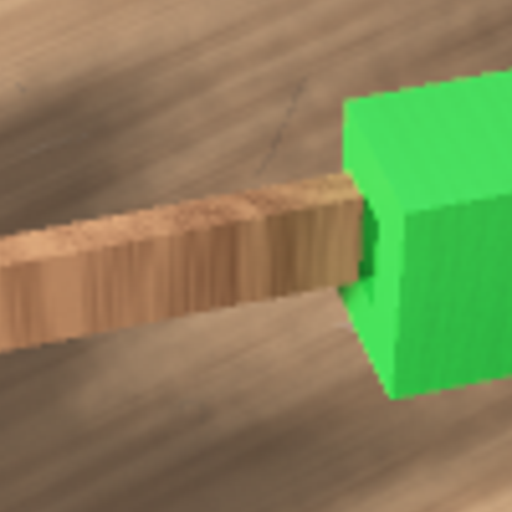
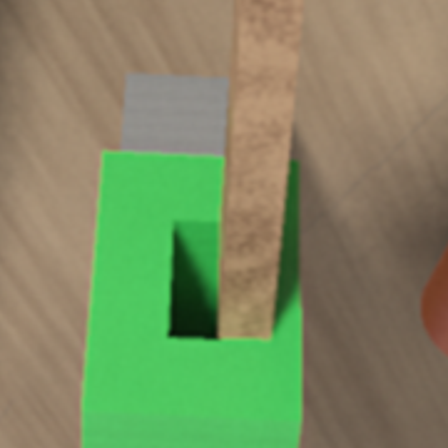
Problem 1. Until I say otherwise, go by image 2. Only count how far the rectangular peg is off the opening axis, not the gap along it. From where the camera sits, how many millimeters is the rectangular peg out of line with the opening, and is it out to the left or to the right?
4.0 mm, to the right
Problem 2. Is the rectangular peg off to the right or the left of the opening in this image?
The right
